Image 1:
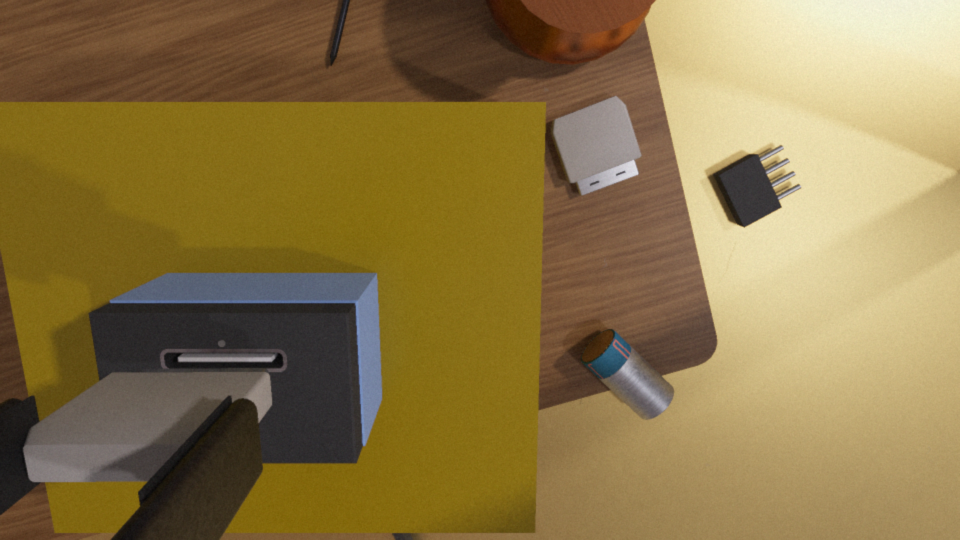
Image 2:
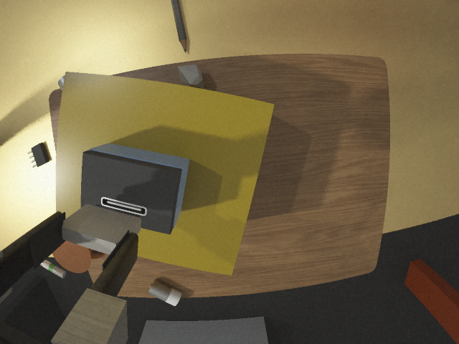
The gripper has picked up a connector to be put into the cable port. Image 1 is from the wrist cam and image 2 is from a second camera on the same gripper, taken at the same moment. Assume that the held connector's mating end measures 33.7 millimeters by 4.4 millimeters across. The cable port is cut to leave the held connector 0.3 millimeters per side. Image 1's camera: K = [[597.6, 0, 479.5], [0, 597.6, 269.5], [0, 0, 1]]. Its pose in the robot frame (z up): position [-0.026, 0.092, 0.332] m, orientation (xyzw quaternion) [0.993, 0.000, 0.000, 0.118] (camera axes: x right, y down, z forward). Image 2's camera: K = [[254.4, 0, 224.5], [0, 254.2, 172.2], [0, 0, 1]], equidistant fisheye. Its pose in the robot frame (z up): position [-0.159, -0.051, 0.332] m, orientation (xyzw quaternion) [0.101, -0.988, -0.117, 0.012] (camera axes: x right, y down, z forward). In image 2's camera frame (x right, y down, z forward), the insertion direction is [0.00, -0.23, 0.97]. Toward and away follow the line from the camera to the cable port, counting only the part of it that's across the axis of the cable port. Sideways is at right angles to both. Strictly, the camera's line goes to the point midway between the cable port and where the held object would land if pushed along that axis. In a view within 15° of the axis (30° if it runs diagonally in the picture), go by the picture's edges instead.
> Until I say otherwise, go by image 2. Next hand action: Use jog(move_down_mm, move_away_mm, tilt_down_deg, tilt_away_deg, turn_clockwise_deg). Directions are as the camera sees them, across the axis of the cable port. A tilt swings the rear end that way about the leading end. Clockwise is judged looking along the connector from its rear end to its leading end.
jog(-0.1, 0.0, 0, 0, 0)
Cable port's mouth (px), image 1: (223, 360)
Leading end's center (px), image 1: (206, 375)
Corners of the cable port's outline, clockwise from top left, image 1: (163, 352), (282, 352), (283, 368), (165, 368)
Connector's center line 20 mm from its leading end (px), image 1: (170, 409)
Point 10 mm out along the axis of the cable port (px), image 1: (208, 374)
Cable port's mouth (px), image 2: (123, 206)
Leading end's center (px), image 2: (117, 212)
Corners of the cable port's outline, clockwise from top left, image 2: (102, 198), (145, 208), (145, 214), (102, 204)
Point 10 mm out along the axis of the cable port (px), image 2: (117, 211)
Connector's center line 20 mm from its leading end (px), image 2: (105, 224)
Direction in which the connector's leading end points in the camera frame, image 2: [0.01, -0.23, 0.97]
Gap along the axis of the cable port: 10.9 mm
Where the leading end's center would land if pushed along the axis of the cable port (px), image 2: (123, 206)
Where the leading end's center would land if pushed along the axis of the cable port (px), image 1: (223, 360)
